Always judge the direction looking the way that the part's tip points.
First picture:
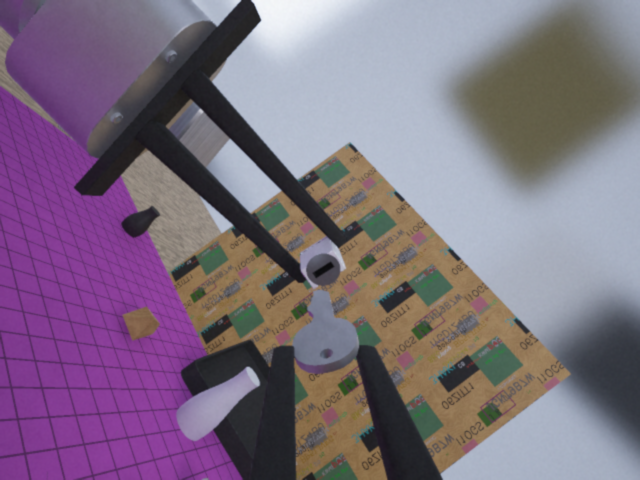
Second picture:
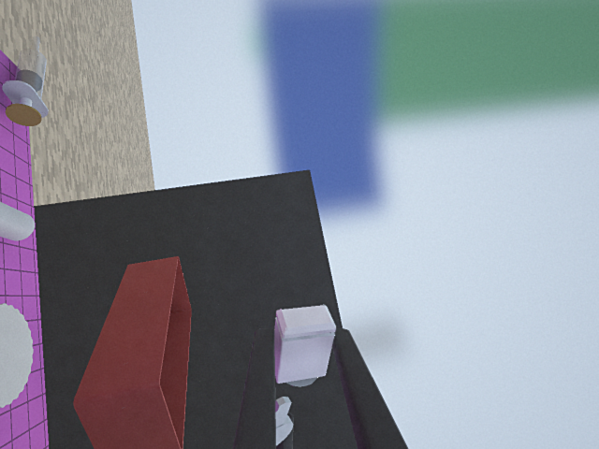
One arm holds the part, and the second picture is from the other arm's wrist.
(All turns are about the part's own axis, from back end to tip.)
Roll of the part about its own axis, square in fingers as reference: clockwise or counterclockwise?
counterclockwise
